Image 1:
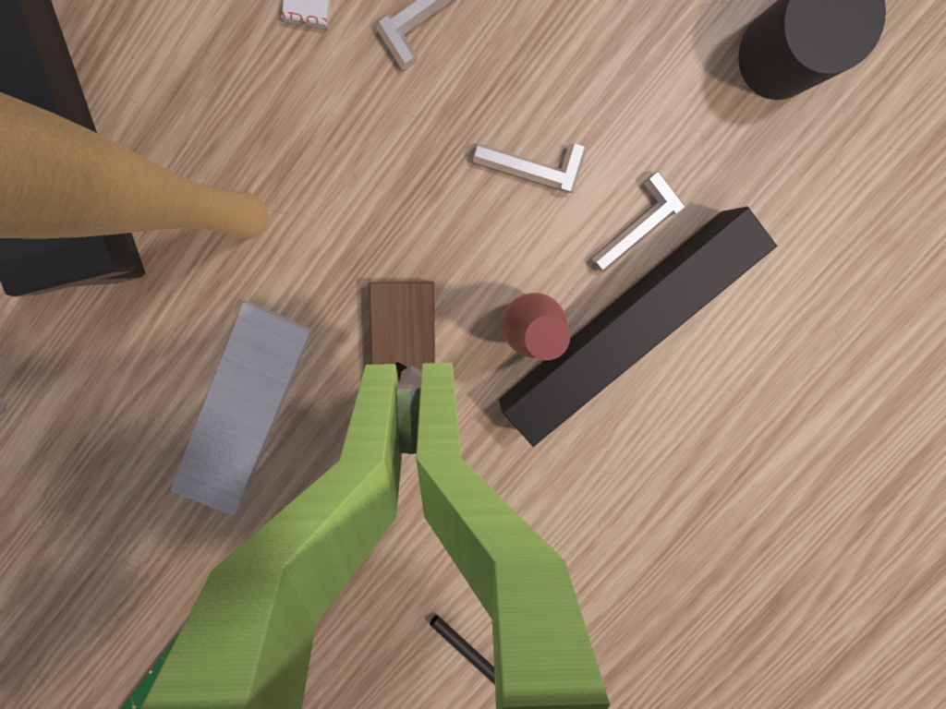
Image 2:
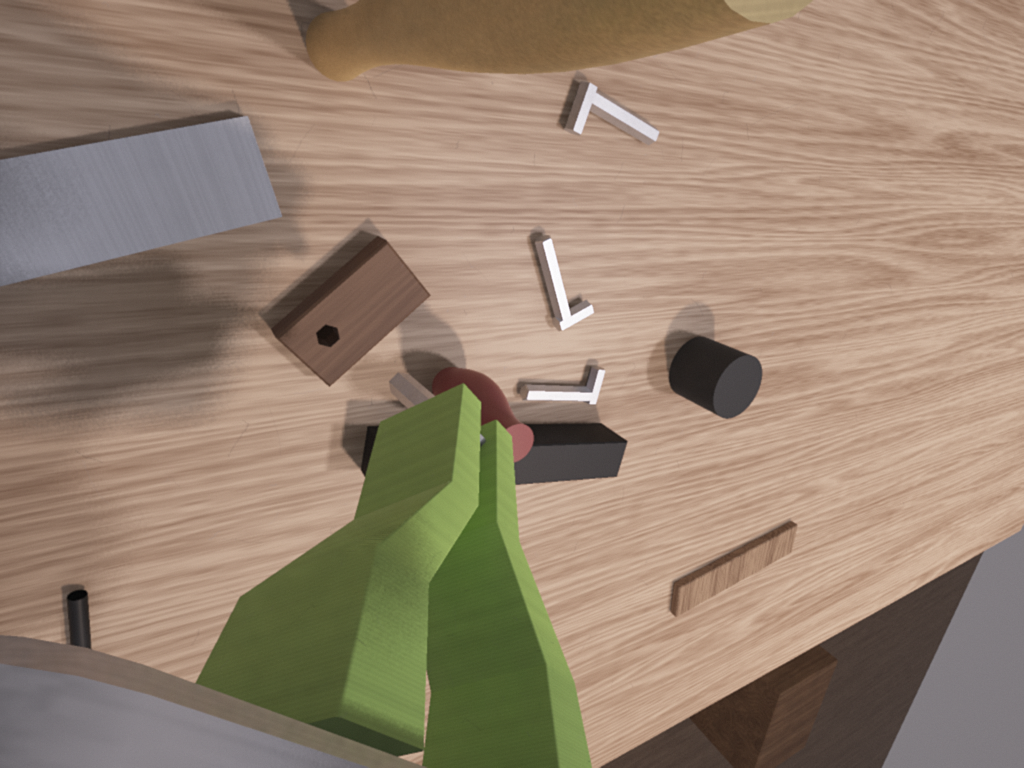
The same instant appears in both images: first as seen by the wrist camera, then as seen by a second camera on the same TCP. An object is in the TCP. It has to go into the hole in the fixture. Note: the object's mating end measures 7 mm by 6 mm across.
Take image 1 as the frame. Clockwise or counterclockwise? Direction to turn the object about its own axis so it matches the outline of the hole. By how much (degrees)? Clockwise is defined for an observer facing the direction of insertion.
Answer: 1 deg clockwise
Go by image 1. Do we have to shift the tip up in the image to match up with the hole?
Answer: no
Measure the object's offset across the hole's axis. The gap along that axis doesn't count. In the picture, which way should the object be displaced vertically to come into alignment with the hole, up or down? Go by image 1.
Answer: Down
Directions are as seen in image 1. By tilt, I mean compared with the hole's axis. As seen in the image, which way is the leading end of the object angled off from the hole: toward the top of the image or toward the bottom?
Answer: bottom
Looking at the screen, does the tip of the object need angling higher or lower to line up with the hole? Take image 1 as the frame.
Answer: Higher
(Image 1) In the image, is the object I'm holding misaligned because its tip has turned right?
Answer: No
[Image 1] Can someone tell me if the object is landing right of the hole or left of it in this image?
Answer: It's landing right of it.
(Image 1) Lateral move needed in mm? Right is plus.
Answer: -8.9 mm
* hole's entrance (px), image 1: (398, 371)
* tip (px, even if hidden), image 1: (411, 376)
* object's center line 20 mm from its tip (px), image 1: (411, 388)
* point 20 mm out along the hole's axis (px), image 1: (390, 383)
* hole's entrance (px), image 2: (328, 335)
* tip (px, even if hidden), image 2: (399, 382)
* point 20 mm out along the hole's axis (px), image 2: (344, 356)
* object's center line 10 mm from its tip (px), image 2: (415, 397)
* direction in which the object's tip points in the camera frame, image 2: [-0.57, -0.38, 0.73]
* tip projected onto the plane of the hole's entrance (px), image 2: (361, 341)
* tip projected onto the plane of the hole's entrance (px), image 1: (421, 355)
